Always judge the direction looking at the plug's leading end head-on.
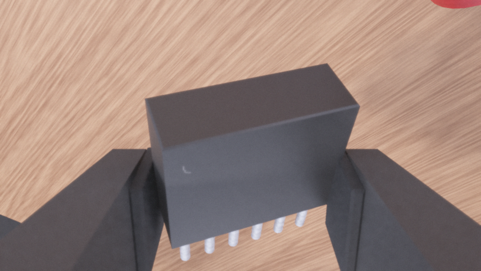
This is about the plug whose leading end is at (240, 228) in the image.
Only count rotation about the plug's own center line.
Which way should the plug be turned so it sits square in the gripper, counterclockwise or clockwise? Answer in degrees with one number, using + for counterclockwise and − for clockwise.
20
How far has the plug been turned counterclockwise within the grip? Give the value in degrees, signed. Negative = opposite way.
-20
